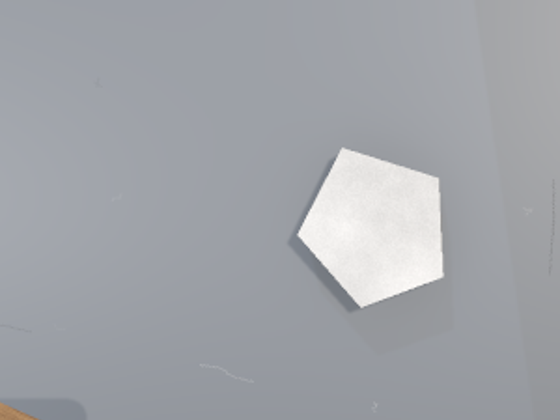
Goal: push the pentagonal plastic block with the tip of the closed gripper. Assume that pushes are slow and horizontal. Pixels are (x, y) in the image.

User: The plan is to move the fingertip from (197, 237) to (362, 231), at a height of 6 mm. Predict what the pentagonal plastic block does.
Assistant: It slides along with almost no turn.

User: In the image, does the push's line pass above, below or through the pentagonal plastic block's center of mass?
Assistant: Through it

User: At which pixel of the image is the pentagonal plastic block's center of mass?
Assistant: (378, 230)
